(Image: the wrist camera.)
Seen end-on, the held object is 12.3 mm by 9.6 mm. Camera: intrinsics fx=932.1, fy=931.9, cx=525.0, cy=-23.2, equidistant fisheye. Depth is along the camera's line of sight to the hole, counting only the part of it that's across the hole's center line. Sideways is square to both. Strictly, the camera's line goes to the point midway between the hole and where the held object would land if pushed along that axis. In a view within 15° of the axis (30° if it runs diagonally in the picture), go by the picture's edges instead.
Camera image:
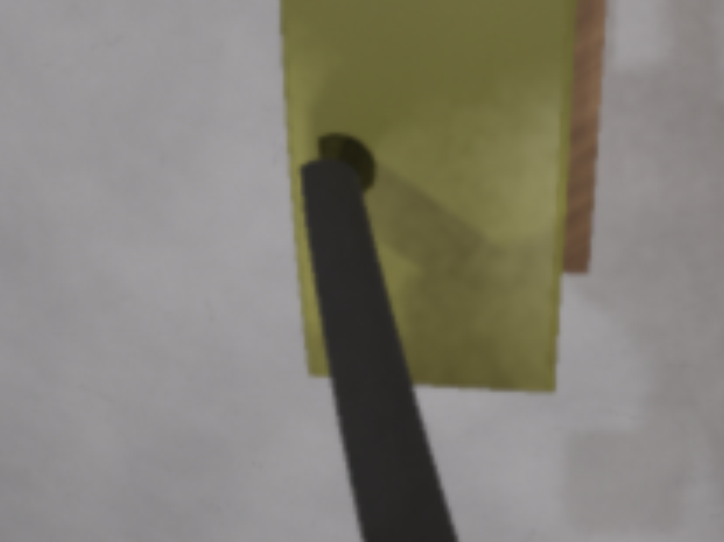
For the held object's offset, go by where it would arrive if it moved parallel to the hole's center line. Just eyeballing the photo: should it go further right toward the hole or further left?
It should go further right.
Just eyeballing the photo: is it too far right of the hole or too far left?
It's too far left.
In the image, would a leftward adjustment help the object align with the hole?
No
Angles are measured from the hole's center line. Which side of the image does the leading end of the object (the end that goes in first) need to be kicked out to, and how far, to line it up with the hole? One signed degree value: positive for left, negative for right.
-20°
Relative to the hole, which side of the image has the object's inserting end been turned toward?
Left
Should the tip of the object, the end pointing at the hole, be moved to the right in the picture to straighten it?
Yes
